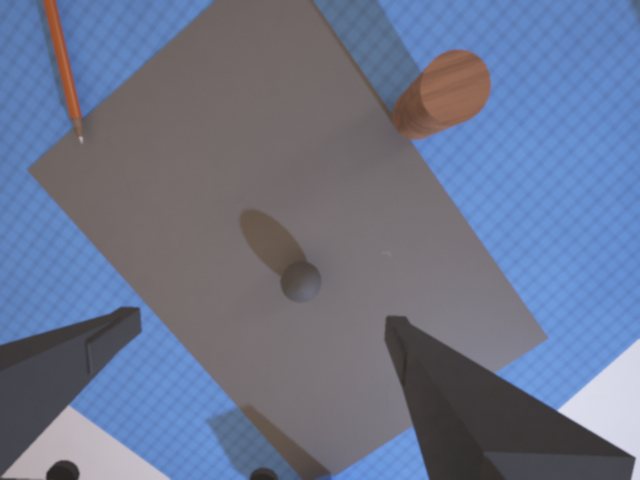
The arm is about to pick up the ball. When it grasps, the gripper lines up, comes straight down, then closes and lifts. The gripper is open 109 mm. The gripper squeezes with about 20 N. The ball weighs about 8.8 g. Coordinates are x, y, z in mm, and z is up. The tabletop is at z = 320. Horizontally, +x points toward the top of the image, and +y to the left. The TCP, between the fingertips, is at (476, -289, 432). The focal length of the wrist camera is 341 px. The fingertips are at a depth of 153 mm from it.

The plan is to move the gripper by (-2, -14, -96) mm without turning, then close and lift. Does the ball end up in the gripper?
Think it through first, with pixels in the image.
Open fingertips: (230, 269) and (380, 274)
Their height above the table: 16 mm
Way in: clear.
The fingers overlap it by 13 mm from their tips.
Width at the pads: 29 mm
Once gripped, the pads press on it about 15° from head-on.
Weight: about 8.8 g
Center of mass: (301, 281), 8 mm horizontally from the middle of where it's gripped
The pads can hold that.
Answer: Yes

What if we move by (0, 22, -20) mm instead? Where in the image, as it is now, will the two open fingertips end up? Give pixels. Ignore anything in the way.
(120, 303) and (334, 310)

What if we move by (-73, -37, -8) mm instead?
(235, 450) and (451, 458)

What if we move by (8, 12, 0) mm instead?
(114, 303) and (358, 312)

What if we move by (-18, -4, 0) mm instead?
(153, 357) and (391, 365)
